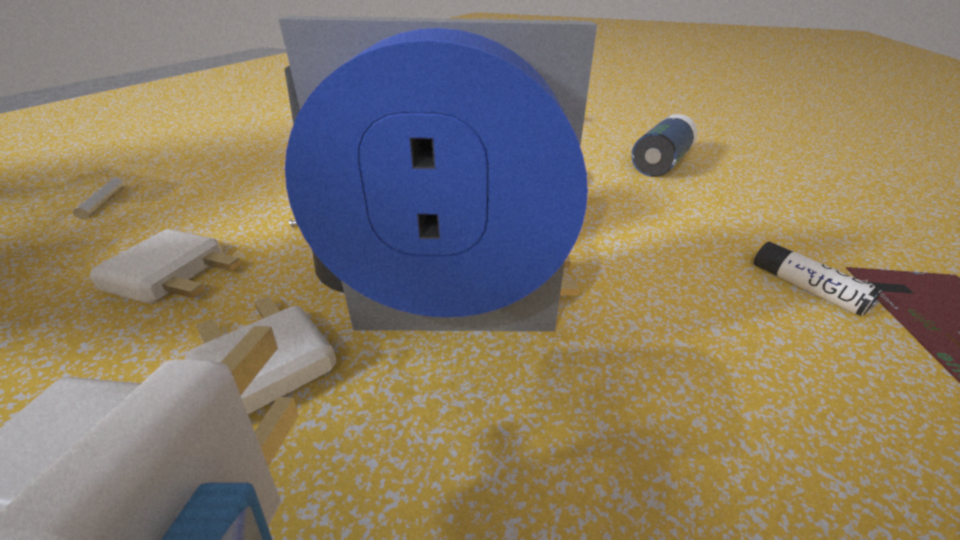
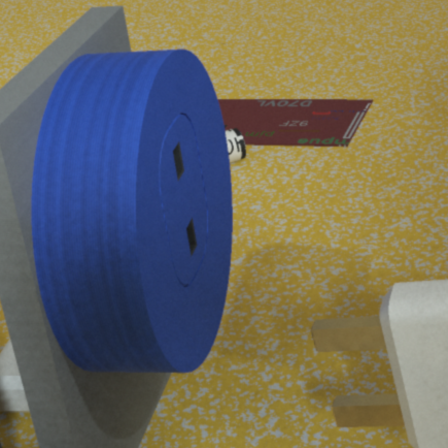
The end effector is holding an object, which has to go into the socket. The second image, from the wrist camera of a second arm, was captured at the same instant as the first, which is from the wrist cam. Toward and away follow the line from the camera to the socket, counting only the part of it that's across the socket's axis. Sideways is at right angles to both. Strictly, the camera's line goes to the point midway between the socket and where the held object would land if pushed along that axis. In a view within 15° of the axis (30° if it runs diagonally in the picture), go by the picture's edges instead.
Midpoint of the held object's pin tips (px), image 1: [279, 372]
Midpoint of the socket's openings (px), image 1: [425, 192]
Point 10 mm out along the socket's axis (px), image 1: [421, 208]
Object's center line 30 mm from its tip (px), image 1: [193, 488]
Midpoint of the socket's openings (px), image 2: [185, 199]
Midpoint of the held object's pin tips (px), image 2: [324, 374]
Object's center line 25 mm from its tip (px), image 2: [429, 370]
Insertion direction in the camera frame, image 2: [-0.98, 0.03, 0.19]
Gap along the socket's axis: 38.3 mm
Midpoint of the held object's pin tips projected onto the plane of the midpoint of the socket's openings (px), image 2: [168, 372]
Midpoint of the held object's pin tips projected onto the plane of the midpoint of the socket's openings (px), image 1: [328, 277]

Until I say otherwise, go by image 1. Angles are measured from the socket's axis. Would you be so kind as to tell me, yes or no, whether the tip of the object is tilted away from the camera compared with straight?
Yes

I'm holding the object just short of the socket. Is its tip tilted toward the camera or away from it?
Away from the camera.

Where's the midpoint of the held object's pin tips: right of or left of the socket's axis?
Left

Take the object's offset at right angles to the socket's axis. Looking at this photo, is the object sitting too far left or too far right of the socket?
It's sitting too far left.

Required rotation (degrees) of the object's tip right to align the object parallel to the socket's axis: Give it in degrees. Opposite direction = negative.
-7

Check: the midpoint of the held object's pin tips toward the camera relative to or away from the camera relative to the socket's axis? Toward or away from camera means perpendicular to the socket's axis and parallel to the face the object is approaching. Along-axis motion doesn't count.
Away

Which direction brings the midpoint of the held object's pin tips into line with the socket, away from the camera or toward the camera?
Toward

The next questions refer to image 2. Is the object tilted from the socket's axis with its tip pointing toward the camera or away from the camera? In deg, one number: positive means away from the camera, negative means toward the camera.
7

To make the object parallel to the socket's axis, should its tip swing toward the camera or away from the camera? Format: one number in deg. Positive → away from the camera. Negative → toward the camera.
-7

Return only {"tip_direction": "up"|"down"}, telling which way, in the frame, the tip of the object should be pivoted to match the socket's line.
{"tip_direction": "up"}

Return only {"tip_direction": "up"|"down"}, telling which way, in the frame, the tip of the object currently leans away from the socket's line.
{"tip_direction": "down"}

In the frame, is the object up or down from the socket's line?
It's down from the line in the frame.

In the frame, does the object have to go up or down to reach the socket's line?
It has to go up in the frame.
